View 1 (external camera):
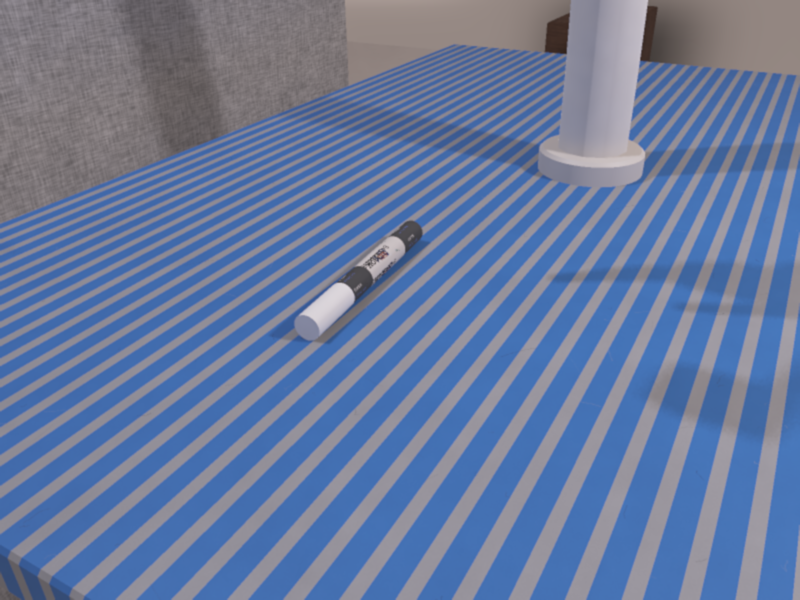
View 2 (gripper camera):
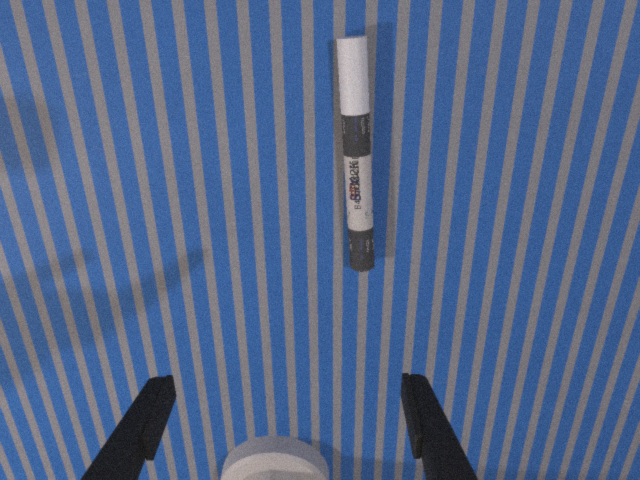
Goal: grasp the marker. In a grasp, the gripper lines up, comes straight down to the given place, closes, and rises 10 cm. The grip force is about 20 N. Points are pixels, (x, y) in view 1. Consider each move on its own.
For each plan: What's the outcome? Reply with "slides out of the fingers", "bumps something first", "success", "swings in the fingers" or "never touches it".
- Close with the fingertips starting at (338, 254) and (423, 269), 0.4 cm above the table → success
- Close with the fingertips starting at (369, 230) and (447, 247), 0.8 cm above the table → success
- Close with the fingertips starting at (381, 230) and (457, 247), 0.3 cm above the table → success
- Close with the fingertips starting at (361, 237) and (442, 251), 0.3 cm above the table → success
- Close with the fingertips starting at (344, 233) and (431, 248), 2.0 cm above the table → never touches it
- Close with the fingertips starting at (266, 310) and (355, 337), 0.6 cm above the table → success
